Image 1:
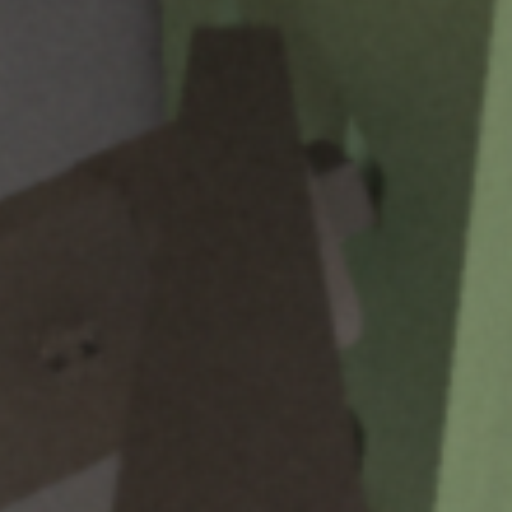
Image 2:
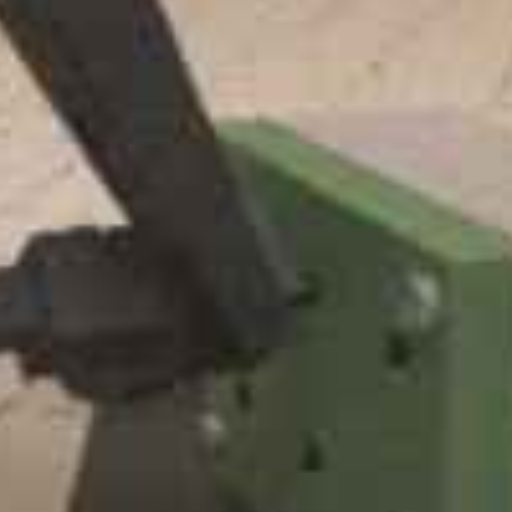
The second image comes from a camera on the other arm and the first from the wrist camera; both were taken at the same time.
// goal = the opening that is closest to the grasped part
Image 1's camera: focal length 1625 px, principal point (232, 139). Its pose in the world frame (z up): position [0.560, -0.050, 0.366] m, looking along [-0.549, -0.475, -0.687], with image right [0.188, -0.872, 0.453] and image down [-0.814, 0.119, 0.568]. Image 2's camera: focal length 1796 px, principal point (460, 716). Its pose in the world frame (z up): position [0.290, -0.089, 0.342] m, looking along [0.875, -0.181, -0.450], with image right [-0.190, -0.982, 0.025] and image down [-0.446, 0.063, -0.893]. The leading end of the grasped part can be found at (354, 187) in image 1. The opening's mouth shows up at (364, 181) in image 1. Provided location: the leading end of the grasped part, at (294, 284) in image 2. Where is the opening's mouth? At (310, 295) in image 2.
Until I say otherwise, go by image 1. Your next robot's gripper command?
Tilt the grasped part's back end 5° toward the top of the picture and 4° toward the viewer, pivoting on its leading end. Twist it 32° clockwise, as seen from its back end. Shift the grasped part 2 mm away from the viewer. Then guide it straight in.
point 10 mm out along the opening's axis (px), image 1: (239, 225)
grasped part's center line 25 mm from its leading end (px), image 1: (27, 335)
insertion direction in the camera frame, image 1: [0.89, -0.29, 0.35]
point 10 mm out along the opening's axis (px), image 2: (226, 302)
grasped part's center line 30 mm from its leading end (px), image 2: (40, 308)
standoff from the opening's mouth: 2 mm
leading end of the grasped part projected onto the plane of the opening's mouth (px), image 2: (307, 283)
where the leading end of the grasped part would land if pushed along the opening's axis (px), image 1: (373, 180)
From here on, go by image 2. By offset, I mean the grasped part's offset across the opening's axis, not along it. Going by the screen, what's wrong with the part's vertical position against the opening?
It's high
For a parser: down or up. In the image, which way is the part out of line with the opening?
up
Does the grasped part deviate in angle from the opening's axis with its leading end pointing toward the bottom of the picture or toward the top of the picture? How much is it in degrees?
up, 1°
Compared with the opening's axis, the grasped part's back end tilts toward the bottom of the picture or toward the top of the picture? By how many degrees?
down, 1°
